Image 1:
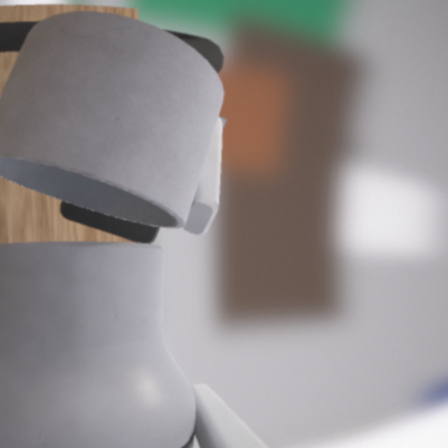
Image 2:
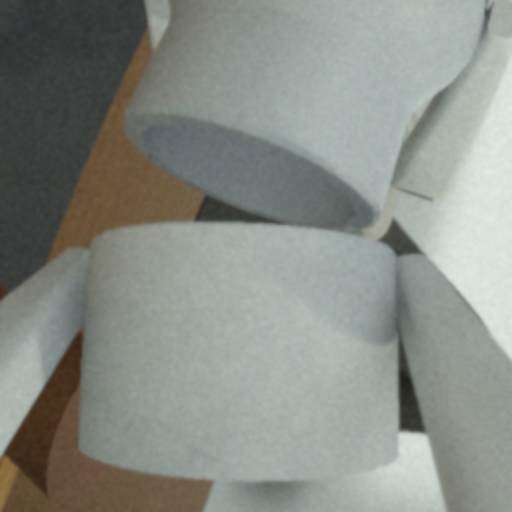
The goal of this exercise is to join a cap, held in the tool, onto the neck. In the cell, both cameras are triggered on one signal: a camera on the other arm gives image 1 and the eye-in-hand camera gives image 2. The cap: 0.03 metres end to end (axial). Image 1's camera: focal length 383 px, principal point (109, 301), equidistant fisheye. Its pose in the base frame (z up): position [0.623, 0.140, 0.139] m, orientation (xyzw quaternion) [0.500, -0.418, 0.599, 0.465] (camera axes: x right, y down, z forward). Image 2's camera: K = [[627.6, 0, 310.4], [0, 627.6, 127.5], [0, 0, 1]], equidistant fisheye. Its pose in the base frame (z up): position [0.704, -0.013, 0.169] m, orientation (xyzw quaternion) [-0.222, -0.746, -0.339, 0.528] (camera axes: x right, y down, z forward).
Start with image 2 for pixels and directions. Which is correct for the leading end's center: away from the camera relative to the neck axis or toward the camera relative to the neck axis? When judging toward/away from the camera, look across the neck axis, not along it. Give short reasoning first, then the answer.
Leading end at (242, 256), neck at (246, 179)
Gap along the axis ≈ 10.9 mm
Pushed straight on, it lands at (266, 191)
Its miss has a component of 3.3 px away from the camera
Scale that way ≈ 1.72 px/mm
Offset = 3.3 / 1.72 = 1.9 mm
=> Away
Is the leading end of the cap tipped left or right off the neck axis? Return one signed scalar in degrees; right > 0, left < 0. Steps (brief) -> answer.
Leading end at (242, 256)
20 mm back along its center line: (239, 389)
If it were straight, that would be at (197, 380)
The difference has a component of 42.5 px right
At about 6.89 px/mm, that's 42.5 / 6.89 = 6.2 mm
Its back end leans asin(6.2 / 20) = 18° that way, so its leading end points left
=> -18
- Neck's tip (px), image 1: (65, 246)
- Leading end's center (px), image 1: (79, 194)
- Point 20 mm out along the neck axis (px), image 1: (66, 156)
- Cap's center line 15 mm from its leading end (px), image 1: (102, 130)
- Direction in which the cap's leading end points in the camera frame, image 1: [-0.31, 0.95, 0.10]
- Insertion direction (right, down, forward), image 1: [0.00, 0.99, 0.11]
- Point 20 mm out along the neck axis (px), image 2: (199, 303)
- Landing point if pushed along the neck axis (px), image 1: (79, 245)
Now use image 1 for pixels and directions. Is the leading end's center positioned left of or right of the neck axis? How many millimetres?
3.0 mm right
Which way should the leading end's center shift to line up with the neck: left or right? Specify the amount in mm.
3.0 mm left
